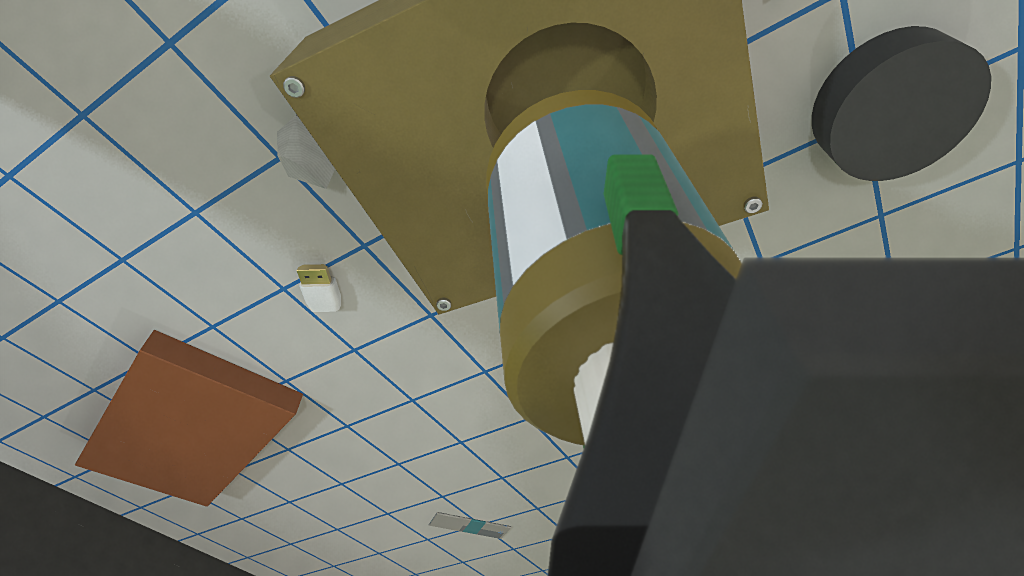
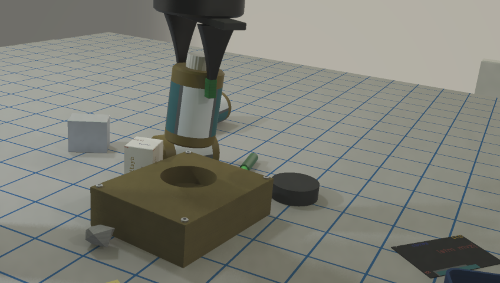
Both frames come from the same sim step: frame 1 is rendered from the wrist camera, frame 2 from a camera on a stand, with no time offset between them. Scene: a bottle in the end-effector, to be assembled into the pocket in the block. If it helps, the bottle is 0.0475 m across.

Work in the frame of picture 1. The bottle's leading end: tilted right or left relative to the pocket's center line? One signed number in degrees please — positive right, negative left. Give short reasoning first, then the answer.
Leading end at [574, 174]
50 mm back along its center line: [616, 301]
If it were straight, that would be at [596, 300]
The difference has a component of 19.7 px right
At about 5.08 px/mm, that's 19.7 / 5.08 = 3.9 mm
Its tail end leans asin(3.9 / 50) = 4° that way, so its leading end points left
So: -4
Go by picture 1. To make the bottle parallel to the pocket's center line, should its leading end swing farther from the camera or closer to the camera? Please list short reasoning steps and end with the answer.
If it were straight, the bottle would be seen about 30° from end-on
It's seen about 32° from end-on
Its tail end leans 32 - 30 = 2° farther from the camera, so its leading end points closer to the camera
So: Farther
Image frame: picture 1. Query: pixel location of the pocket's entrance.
[569, 114]
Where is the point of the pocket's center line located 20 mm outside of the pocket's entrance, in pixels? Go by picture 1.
[575, 143]
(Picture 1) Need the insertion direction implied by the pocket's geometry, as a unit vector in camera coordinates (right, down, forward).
[0.00, -0.66, 0.75]
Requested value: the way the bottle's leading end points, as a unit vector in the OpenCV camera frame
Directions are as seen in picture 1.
[-0.08, -0.66, 0.74]
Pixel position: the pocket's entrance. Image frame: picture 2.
[188, 176]
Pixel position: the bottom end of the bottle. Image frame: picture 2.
[189, 140]
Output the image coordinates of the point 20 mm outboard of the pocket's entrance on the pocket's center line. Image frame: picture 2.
[189, 156]
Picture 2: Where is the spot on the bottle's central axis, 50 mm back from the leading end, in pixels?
[196, 88]
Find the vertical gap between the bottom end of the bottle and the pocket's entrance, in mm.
36.8 mm
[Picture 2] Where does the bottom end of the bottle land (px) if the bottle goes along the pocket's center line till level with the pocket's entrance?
[187, 176]
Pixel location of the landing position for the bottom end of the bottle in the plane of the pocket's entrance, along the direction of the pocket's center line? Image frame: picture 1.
[564, 116]
